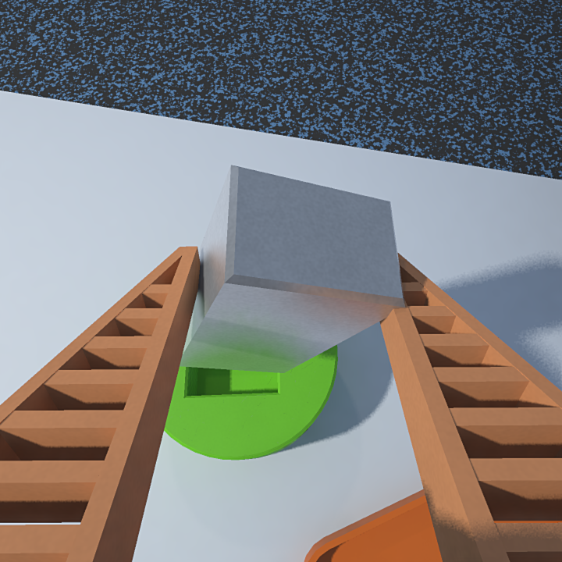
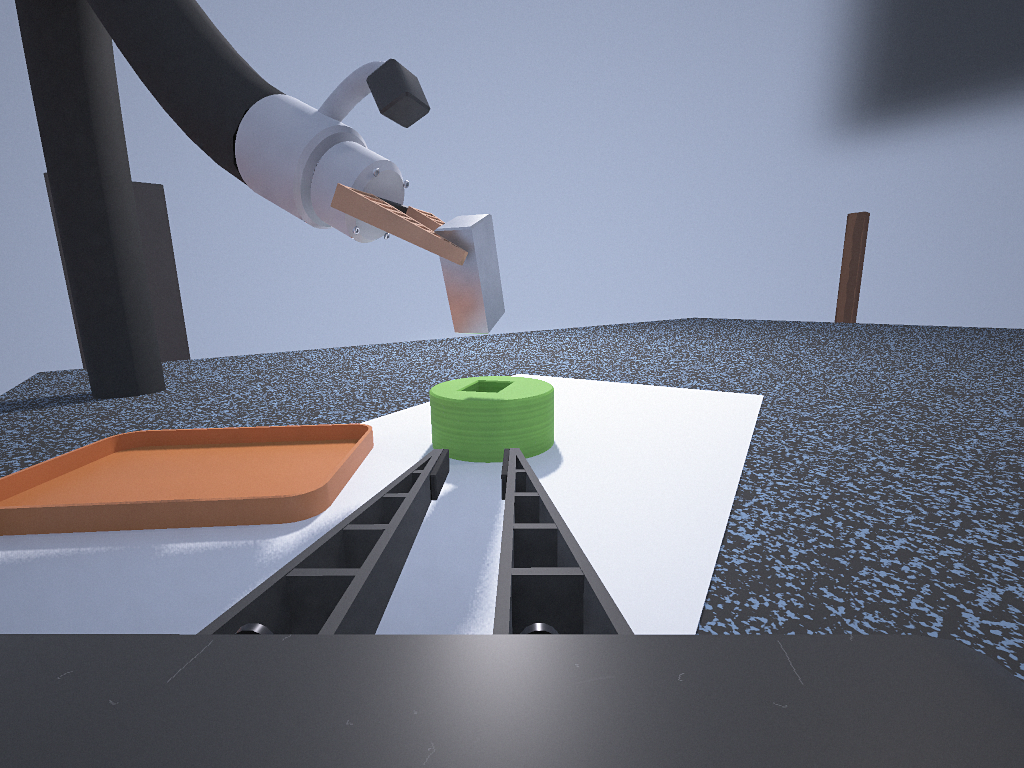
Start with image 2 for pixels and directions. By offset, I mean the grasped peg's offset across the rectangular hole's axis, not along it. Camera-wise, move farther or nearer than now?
Farther

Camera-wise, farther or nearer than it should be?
Nearer

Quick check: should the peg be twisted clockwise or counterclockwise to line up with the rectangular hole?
counterclockwise

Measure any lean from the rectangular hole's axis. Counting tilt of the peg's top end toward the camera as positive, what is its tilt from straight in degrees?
19°

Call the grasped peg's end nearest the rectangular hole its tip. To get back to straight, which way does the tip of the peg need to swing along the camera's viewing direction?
Toward the camera

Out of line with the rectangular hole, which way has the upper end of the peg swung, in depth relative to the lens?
Toward the lens

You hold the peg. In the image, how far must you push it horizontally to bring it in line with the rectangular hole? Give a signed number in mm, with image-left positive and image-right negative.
-2.9 mm

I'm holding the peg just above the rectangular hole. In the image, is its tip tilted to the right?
Yes

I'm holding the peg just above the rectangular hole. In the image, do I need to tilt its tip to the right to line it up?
No

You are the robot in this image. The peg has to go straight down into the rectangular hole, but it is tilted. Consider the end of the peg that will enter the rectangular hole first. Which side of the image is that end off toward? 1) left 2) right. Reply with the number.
2
